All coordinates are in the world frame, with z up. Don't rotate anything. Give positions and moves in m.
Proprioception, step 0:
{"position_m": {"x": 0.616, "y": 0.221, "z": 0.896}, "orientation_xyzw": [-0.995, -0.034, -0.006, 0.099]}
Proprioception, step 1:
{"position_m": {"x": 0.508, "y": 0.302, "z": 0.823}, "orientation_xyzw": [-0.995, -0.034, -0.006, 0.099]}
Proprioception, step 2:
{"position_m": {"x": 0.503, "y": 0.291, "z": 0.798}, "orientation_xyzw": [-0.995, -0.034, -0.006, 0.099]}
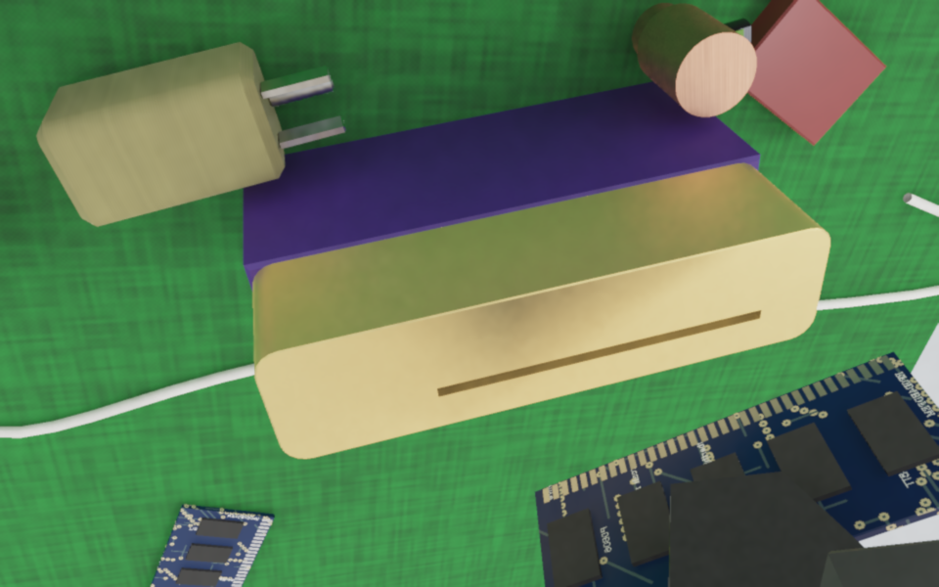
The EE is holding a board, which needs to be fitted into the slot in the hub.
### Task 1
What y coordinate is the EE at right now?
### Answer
0.291

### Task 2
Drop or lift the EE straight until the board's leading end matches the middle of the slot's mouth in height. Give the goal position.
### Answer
{"x": 0.503, "y": 0.291, "z": 0.774}
